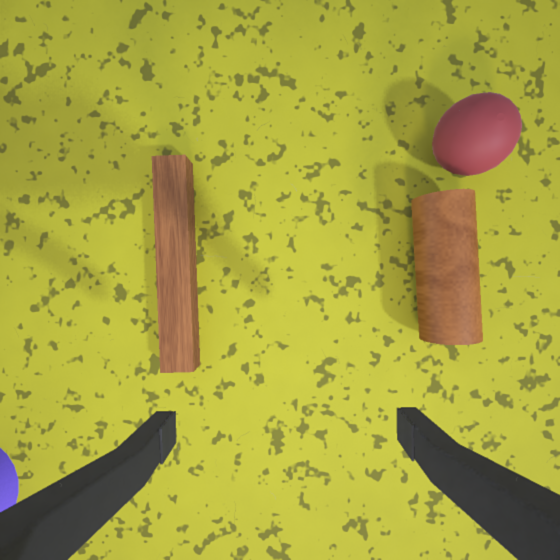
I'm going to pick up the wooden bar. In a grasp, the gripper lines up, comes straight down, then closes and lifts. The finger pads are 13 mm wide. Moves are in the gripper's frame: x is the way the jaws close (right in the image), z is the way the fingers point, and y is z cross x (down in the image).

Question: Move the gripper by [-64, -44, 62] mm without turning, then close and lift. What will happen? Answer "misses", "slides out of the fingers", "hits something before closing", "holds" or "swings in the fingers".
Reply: holds

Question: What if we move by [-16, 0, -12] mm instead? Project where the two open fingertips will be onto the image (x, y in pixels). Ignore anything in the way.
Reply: [122, 443] and [365, 440]

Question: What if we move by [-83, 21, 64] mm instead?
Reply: [80, 411] and [224, 409]

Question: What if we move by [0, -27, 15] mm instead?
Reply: [186, 351] and [383, 348]
